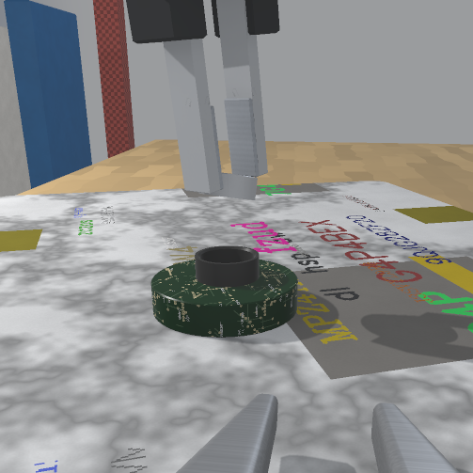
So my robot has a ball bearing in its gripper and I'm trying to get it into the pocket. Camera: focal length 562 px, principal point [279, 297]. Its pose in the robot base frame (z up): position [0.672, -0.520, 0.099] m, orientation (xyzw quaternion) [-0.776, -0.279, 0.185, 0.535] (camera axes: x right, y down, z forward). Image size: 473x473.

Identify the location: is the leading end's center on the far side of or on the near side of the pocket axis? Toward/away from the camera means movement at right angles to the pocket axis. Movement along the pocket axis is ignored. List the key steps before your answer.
Leading end at [227, 196], pocket at [227, 254]
Gap along the axis ≈ 27.0 mm
Pushed straight in, it lands at [228, 256]
Its miss has a component of 2.5 px to the near side
Scale that way ≈ 0.64 px/mm
Offset = 2.5 / 0.64 = 3.9 mm
Final answer: Near side

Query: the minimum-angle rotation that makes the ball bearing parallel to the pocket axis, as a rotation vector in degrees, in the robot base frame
[12, 2, 0]

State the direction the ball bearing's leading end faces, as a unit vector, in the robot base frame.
[0.03, -0.21, -0.98]

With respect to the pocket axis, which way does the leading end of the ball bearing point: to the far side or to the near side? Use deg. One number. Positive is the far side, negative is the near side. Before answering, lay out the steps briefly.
If it were straight, the ball bearing would be seen about 79° from end-on
It's seen about 89° from end-on
Its top leans 89 - 79 = 10° to the far side, so its leading end points to the near side
Final answer: -10

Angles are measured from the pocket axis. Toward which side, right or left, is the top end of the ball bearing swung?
right

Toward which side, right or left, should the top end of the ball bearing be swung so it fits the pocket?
left

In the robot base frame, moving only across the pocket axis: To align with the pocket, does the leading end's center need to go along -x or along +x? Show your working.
Move right ≈ -0.6 mm, along [0.72, 0.70, 0.00]
Move to the far side ≈ 3.9 mm, along [-0.70, 0.72, 0.00]
x: -0.6 × 0.72 + 3.9 × -0.7 = -3.2 mm
Final answer: -x
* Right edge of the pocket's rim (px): [253, 253]
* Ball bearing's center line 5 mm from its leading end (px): [228, 184]
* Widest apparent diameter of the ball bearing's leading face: 56 px
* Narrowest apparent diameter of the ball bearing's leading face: 1 px
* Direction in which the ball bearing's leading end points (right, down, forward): [-0.12, 0.98, 0.18]
